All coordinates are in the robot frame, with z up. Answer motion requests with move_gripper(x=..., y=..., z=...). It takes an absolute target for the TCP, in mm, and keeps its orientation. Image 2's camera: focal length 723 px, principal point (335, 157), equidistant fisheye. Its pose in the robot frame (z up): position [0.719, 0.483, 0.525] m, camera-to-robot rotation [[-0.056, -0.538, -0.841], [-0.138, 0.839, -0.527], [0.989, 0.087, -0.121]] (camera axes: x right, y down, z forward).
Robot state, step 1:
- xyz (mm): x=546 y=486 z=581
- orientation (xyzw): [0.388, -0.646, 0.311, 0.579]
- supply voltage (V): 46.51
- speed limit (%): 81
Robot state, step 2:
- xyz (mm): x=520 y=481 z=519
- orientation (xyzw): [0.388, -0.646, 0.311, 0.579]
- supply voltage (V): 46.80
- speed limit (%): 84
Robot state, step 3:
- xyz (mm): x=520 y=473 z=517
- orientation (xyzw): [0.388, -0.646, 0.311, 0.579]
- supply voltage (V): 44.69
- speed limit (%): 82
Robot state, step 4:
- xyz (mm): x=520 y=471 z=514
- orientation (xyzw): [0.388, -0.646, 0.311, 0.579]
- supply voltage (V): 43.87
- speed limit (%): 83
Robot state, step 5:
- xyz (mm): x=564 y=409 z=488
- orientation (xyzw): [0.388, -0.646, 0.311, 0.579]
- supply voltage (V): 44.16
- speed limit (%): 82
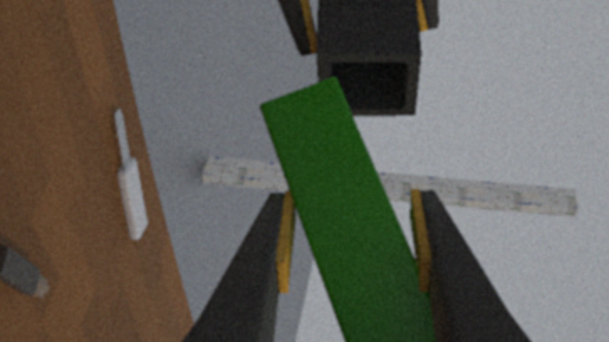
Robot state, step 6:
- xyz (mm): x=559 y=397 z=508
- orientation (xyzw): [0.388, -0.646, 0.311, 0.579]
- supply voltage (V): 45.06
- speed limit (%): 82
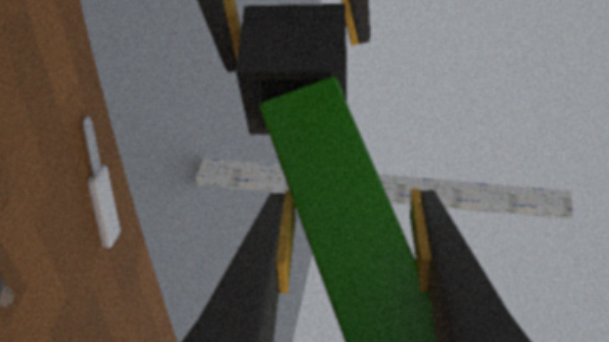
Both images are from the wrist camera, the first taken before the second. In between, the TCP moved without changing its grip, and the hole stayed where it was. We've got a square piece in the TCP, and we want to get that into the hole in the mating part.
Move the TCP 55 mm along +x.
move_gripper(x=614, y=397, z=508)
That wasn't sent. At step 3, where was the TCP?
x=520 y=473 z=517
